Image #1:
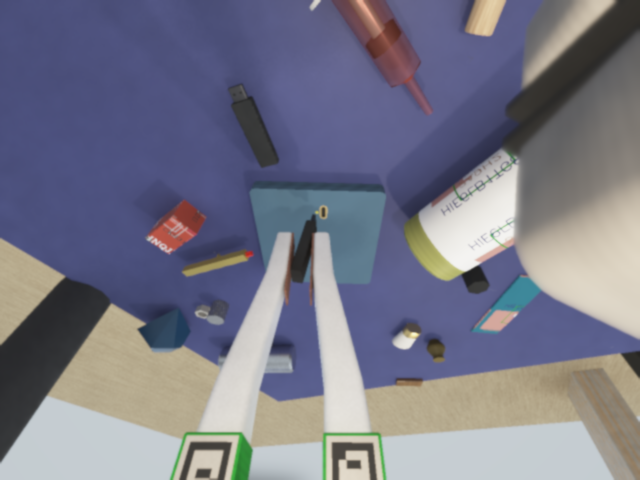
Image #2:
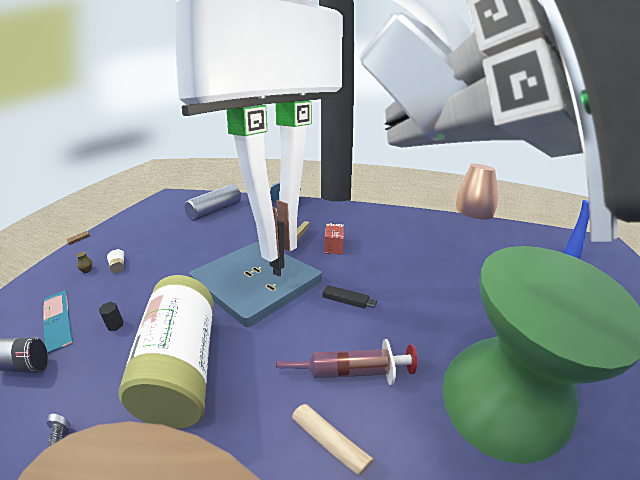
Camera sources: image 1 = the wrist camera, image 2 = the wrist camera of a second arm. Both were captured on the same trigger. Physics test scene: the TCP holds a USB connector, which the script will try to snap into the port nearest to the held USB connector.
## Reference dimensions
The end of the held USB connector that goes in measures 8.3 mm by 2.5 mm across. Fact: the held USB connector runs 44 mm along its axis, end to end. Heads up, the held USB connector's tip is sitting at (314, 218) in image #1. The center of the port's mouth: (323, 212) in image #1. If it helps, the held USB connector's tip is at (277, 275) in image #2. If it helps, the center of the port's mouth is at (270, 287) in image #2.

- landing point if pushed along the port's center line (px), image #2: (277, 286)
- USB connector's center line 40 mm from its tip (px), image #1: (298, 270)
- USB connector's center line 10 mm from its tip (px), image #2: (276, 263)
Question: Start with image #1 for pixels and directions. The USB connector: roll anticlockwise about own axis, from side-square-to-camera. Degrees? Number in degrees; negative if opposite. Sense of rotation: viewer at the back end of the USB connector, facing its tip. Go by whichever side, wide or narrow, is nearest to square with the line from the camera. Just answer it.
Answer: 16
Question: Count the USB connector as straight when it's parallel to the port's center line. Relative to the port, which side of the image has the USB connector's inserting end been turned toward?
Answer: Right
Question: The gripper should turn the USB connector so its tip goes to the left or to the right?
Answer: So the tip goes to the left.
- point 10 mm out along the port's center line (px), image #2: (269, 277)
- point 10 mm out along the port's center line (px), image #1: (322, 221)
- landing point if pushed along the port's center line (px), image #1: (315, 208)
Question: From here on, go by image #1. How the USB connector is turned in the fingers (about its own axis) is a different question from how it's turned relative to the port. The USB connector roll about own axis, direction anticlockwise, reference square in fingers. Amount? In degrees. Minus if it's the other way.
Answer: 2
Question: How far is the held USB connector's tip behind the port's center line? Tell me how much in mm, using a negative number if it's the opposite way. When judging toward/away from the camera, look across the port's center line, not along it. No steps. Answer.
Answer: -2.9
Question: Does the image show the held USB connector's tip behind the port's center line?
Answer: no
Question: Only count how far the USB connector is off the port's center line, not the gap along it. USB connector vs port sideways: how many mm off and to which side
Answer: 5.4 mm, left
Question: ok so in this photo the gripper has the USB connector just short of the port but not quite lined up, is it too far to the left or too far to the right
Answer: too far to the left
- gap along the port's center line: 11.2 mm
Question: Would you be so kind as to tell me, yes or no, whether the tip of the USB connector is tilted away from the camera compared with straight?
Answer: No
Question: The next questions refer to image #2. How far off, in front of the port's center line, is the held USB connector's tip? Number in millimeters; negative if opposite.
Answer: -0.7
